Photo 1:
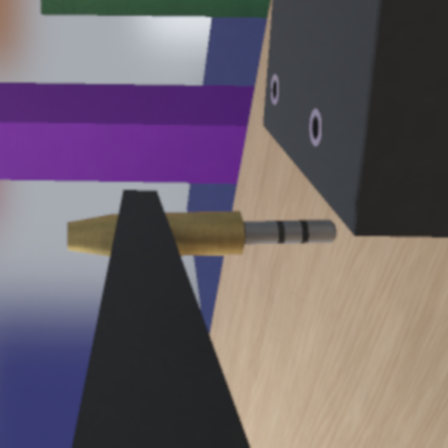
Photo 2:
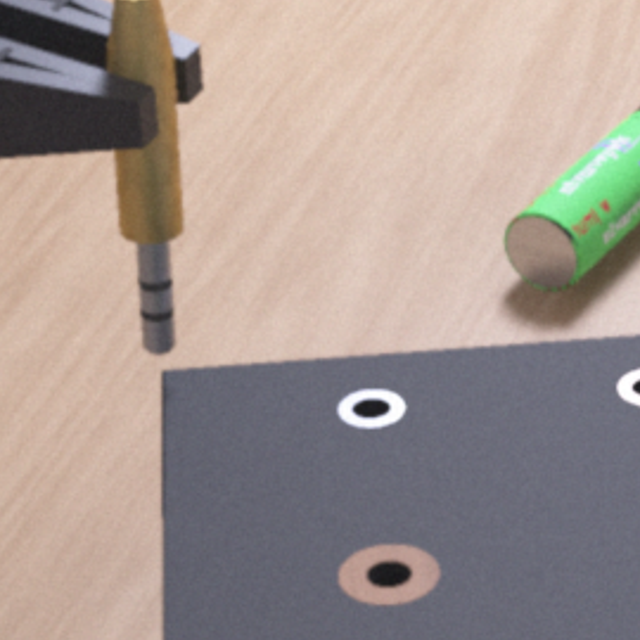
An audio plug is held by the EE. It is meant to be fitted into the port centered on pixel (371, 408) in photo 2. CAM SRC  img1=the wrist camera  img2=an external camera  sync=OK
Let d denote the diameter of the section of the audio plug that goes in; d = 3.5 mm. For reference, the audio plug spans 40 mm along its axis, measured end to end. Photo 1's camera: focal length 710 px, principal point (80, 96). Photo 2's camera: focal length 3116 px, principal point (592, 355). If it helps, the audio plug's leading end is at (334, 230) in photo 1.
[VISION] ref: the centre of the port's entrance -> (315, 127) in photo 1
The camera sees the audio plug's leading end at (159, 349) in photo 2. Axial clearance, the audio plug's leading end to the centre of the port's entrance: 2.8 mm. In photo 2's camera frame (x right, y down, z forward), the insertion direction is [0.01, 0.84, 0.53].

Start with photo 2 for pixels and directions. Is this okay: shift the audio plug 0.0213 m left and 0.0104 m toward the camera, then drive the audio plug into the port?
Not yet. That move goes the wrong way. Tilt the audio plug's tail end 3° toward the camera, pivoting on its leading end. Shift the audio plug 0.0213 m right and 0.0104 m toward the camera. Then push it straight in.
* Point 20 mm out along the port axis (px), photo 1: (202, 125)
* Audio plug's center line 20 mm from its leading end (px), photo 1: (200, 233)
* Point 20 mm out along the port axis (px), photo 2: (361, 240)
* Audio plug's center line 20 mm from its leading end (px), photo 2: (148, 176)
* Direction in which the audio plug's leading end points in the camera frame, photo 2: [-0.01, 0.87, 0.49]
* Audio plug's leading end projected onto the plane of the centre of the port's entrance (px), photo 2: (162, 372)
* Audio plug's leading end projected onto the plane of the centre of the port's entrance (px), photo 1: (352, 231)

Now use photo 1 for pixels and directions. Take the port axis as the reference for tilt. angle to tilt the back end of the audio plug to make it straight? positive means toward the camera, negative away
+3°

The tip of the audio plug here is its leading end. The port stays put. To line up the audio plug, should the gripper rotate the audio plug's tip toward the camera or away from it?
Rotate the tip 3° away from the camera.
